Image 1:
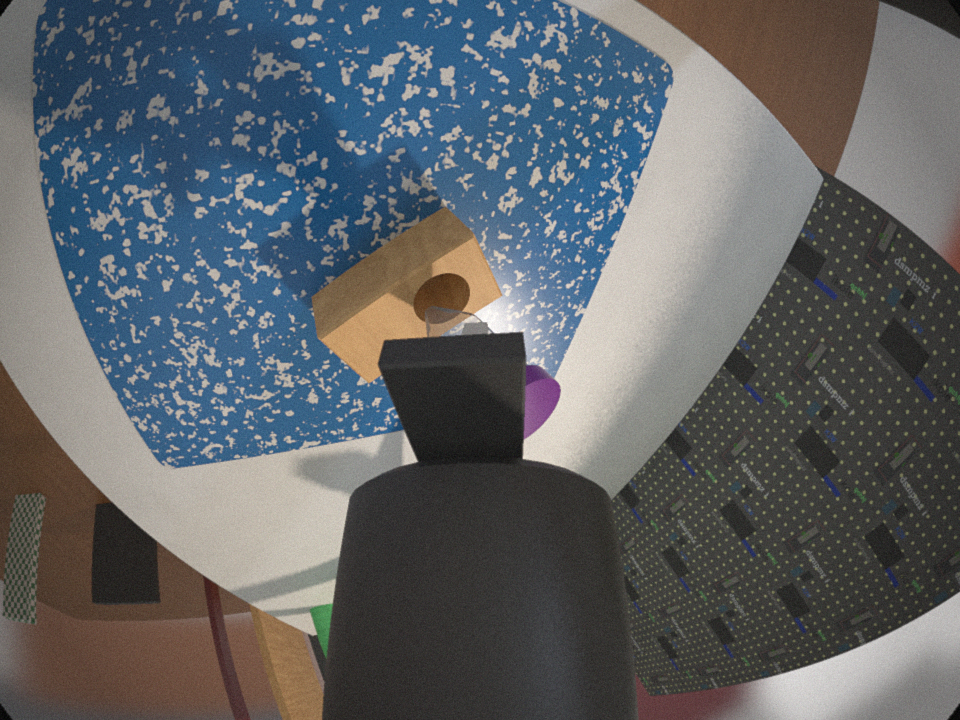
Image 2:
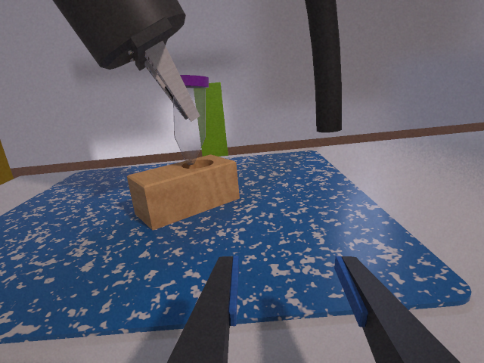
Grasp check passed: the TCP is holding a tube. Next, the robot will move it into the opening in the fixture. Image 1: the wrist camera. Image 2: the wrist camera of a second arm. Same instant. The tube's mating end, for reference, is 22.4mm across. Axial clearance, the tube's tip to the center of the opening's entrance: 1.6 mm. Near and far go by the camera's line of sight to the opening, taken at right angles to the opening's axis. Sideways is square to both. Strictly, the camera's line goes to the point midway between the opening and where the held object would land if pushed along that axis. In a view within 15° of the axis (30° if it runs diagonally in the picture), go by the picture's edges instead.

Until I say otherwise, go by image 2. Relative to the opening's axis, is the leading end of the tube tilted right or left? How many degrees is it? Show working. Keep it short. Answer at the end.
Leading end at [190, 164]
50 mm back along its center line: [189, 93]
If it were straight, that would be at [180, 94]
The difference has a component of 9.2 px right
At about 1.46 px/mm, that's 9.2 / 1.46 = 6.3 mm
Its rear end leans asin(6.3 / 50) = 7° that way, so its leading end points left
So: 7° left

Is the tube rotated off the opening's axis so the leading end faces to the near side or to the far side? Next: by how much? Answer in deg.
4° to the near side

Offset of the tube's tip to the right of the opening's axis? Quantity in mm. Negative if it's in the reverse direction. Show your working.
Leading end at [190, 164], opening at [197, 163]
Gap along the axis ≈ 1.6 mm
Pushed straight in, it lands at [190, 166]
Its miss has a component of 7.3 px left
Scale that way ≈ 1.35 px/mm
Offset = 7.3 / 1.35 = 5.4 mm
So: -5.4

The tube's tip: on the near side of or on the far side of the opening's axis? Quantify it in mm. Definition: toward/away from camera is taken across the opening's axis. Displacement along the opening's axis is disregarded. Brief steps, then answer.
Image 2: leading end at [190, 164], opening at [197, 163]
Image 1: leading end at [431, 312], opening at [442, 299]
Let g be the gap along the axis, d the offset away from image 2's camera, and s the offset to the right in image 2
s ≈ -5.4 mm
In image 2 it looks 0.6 mm out along the axis: 0.97 g + 0.25 d = 0.6
In image 1 it looks 1.8 mm out along the axis: 0.64 g - 0.69 d + 0.34 s = 1.8
Solving: g = 1.6 mm, d = -3.8 mm
So: 3.8 mm to the near side
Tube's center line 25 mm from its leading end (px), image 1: [462, 346]
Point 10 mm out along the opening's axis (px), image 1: [451, 313]
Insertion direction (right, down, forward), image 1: [-0.42, -0.65, 0.63]
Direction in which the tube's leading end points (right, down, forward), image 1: [-0.54, -0.57, 0.62]
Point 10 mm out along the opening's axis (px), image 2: [195, 151]
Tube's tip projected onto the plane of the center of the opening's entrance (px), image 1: [429, 309]

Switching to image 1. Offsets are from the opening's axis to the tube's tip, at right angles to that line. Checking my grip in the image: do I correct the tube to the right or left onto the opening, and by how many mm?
Right, 6.5 mm

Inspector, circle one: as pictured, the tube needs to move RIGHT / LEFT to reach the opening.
Right

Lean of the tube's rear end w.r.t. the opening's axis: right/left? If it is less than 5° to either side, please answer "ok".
Right

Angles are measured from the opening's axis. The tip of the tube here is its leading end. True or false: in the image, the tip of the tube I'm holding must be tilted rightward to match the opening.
True
